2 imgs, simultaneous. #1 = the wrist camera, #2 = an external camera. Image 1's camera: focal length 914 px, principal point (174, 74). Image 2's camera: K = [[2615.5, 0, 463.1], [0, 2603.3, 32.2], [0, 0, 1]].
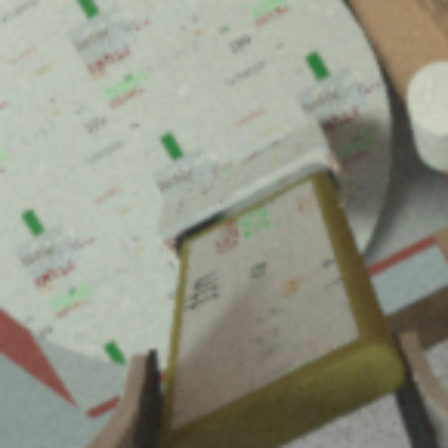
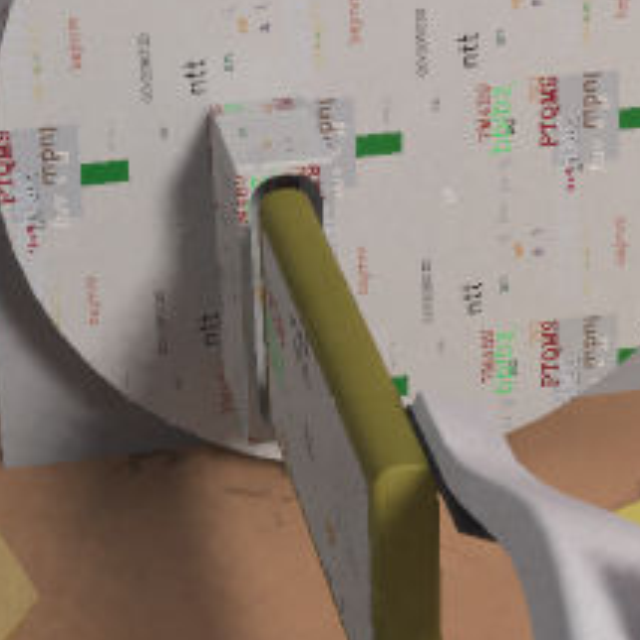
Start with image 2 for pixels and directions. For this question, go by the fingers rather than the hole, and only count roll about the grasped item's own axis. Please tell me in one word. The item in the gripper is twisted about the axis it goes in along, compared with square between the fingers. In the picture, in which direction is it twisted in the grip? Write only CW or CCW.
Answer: CCW
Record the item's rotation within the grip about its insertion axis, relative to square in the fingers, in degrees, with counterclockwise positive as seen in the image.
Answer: +23.7°
